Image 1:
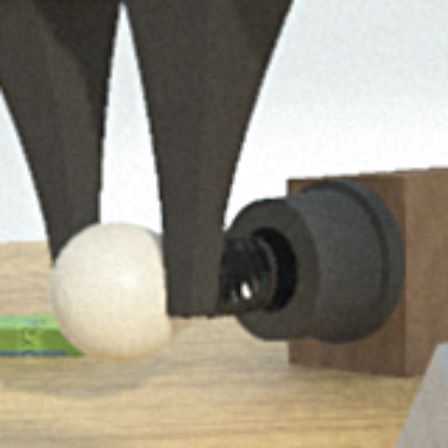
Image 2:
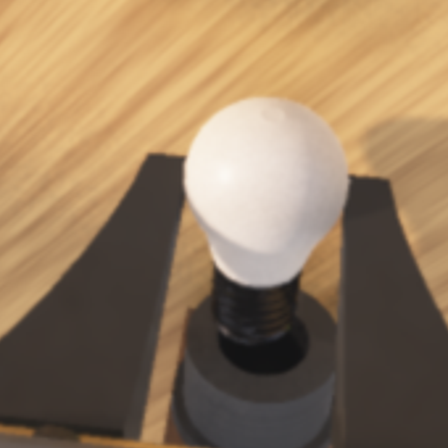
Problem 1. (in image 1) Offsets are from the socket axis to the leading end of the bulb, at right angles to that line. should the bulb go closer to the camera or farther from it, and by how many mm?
farther from the camera, 2.2 mm
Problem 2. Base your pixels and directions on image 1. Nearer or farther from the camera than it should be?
nearer
